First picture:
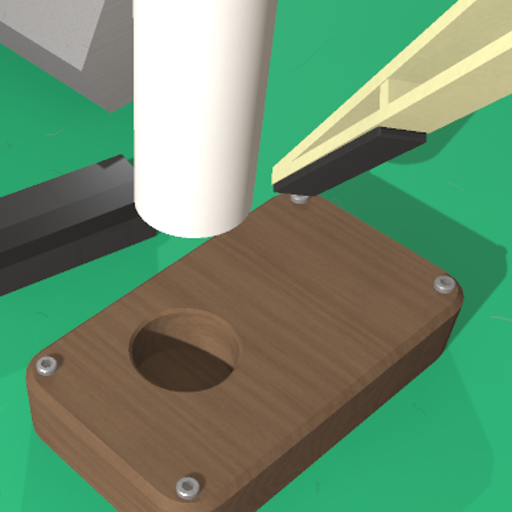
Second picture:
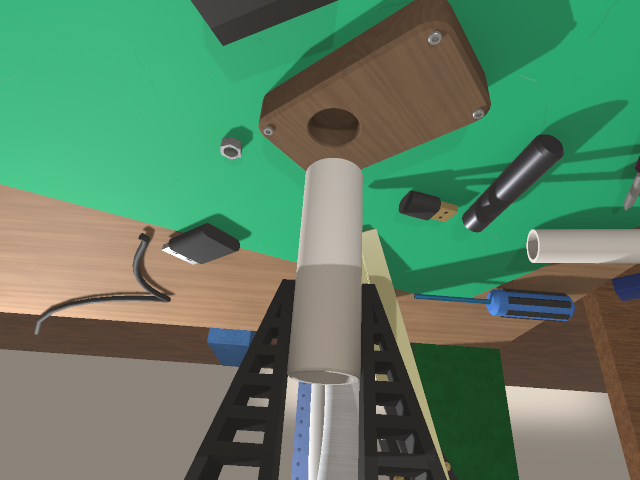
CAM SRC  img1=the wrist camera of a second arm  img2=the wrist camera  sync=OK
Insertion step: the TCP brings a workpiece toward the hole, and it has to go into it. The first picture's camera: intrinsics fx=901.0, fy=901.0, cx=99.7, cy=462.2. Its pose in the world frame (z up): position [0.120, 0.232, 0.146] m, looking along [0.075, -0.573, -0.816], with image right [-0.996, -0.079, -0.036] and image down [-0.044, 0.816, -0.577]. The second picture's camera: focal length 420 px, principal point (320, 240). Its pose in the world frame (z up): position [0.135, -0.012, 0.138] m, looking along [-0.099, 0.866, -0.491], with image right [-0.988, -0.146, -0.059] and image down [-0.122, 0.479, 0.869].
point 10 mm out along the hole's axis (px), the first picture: (187, 311)
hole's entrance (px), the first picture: (185, 348)
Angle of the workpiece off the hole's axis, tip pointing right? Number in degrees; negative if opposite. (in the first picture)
0
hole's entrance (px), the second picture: (334, 128)
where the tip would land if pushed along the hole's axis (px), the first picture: (185, 321)
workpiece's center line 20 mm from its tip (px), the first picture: (199, 92)
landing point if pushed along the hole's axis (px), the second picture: (337, 115)
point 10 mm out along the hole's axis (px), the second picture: (333, 147)
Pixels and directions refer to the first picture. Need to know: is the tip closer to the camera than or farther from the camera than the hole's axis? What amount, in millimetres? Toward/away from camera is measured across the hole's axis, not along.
7.3 mm farther
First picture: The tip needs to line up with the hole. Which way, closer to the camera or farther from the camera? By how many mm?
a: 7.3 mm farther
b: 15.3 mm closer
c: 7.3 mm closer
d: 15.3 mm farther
c
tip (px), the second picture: (334, 176)
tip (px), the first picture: (193, 198)
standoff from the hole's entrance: 30.0 mm
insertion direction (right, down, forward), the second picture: [0.06, -0.87, 0.49]
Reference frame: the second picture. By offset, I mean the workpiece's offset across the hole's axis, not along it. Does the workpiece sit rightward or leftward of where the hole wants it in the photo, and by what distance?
Rightward, 1.0 mm
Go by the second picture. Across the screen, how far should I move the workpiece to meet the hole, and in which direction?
1.0 mm to the left
